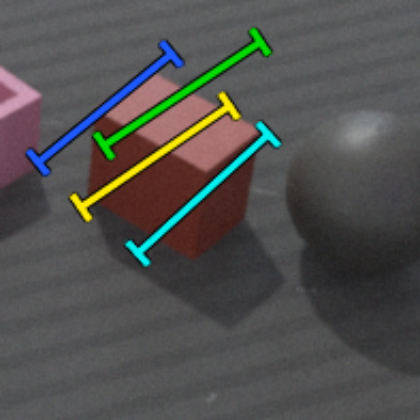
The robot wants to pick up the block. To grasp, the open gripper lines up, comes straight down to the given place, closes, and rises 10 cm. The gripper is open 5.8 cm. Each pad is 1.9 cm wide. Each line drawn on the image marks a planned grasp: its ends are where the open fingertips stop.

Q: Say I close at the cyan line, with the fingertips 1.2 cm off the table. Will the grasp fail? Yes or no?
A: No
